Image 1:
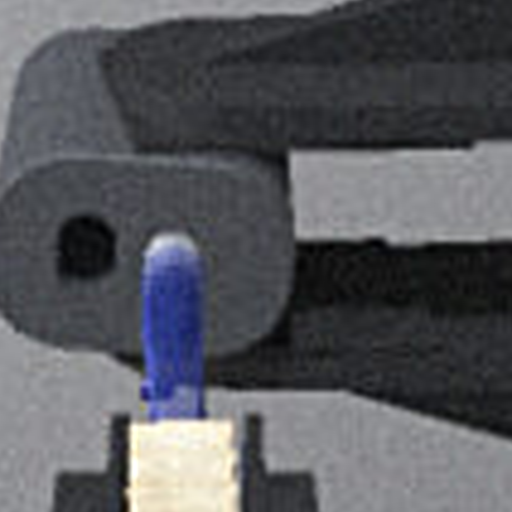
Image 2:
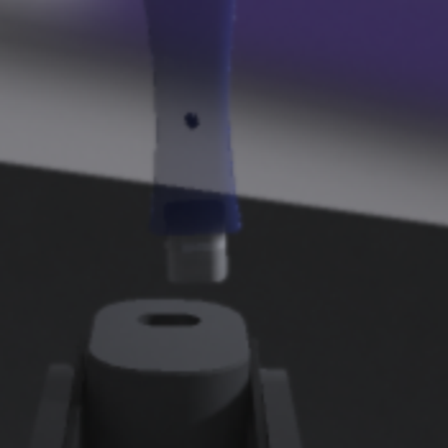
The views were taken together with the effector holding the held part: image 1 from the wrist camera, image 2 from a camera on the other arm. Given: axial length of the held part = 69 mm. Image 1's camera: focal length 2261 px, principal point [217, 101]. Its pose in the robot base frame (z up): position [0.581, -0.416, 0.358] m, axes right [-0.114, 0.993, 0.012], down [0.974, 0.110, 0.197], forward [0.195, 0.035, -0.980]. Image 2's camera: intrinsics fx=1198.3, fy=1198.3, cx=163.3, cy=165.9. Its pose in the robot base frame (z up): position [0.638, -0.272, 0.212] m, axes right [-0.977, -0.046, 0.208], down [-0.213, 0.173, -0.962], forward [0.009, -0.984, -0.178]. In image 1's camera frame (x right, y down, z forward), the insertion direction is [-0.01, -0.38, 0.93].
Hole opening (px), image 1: [85, 255]
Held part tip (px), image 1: [173, 268]
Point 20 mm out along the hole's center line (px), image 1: [74, 366]
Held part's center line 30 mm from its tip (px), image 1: [178, 472]
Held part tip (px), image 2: [196, 277]
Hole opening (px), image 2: [168, 319]
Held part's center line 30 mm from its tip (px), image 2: [190, 27]
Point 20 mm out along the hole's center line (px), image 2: [171, 165]
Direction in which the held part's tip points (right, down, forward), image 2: [0.03, 0.98, 0.22]
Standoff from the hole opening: 7.8 mm
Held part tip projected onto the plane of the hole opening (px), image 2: [194, 340]
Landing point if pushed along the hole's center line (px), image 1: [173, 228]

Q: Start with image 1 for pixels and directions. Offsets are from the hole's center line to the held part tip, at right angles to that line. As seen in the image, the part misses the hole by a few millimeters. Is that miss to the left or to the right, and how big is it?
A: To the right, 7.6 mm

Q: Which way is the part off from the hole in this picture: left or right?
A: right

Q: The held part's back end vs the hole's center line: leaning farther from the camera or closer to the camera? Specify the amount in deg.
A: Farther, 3°

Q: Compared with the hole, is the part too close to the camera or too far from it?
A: Too close

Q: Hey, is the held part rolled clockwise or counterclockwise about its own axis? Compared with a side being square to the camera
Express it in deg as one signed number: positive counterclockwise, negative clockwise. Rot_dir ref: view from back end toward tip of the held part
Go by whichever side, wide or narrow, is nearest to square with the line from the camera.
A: -2

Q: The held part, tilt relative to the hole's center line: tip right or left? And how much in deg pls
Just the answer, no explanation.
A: Left, 1°

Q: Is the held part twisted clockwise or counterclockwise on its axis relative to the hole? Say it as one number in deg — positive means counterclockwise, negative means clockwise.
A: 4
